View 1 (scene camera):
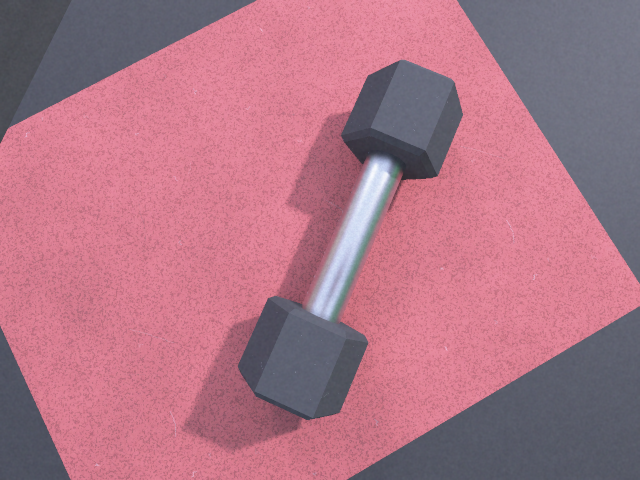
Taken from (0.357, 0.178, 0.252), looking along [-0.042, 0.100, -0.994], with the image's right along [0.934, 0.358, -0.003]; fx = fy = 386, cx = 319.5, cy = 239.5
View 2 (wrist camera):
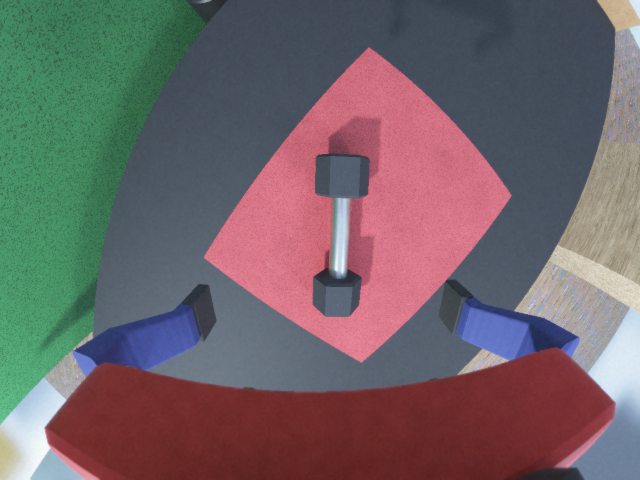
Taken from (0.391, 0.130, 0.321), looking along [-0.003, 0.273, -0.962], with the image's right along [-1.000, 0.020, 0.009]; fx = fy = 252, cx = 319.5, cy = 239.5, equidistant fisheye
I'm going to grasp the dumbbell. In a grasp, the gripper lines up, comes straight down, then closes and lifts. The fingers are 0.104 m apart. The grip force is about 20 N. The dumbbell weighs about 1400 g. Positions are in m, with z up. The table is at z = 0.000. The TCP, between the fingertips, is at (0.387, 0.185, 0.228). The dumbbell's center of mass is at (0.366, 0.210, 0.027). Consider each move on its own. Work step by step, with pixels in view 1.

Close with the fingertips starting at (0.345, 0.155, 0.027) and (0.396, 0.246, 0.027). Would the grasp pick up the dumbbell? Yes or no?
Open fingertips: (287, 311) and (422, 197)
Their height above the table: 0.027 m
Way in: a finger hits the dumbbell at (285, 336).
Answer: No

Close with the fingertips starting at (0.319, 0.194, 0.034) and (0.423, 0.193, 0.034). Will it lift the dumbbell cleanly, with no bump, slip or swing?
Open fingertips: (268, 232) and (440, 299)
Their height above the table: 0.034 m
Way in: clear.
The fingers overlap it by 0.006 m from their tips.
They meet a corner or a slope.
That's too steep for friction to hold.
Answer: No.
